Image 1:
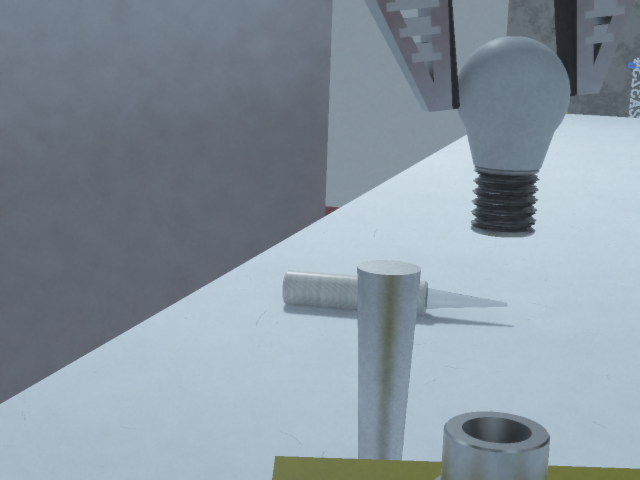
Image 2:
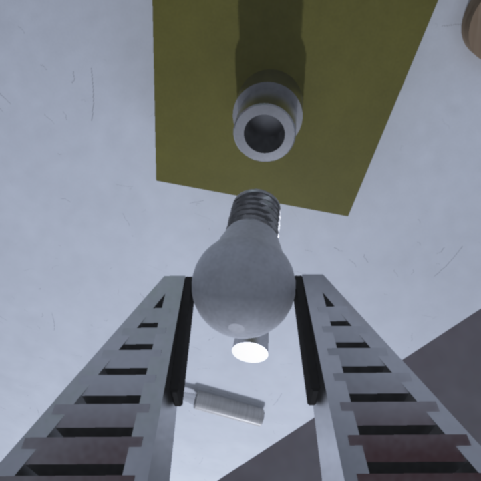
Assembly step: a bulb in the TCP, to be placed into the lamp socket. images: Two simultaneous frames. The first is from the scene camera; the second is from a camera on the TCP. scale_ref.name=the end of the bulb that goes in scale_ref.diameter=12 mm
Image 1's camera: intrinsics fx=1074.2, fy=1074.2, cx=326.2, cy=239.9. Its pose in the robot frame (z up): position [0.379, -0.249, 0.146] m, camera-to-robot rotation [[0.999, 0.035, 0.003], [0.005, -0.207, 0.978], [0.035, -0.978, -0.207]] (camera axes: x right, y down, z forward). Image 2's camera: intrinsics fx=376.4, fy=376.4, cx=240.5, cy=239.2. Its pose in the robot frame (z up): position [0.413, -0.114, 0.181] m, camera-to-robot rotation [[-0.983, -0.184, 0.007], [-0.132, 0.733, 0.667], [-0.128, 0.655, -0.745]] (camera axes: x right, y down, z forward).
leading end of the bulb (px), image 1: [502, 232]
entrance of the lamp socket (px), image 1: [496, 429]
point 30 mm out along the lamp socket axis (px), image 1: [508, 274]
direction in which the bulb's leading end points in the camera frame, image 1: [-0.04, 0.98, 0.19]
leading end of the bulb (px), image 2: [256, 207]
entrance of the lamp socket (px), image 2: [264, 134]
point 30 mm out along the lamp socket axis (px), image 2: [254, 186]
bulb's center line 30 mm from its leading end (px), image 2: [240, 306]
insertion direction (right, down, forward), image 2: [0.13, -0.65, 0.74]
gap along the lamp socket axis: 38 mm
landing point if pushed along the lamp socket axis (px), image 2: [268, 137]
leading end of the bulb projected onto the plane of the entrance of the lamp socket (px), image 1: [488, 428]
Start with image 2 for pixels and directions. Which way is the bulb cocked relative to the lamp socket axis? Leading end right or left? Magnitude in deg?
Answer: 0°
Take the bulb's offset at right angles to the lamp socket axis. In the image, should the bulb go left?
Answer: Yes
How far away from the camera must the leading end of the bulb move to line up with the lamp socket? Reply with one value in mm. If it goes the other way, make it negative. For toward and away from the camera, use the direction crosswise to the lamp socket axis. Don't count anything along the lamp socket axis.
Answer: -1
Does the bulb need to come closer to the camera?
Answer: Yes.
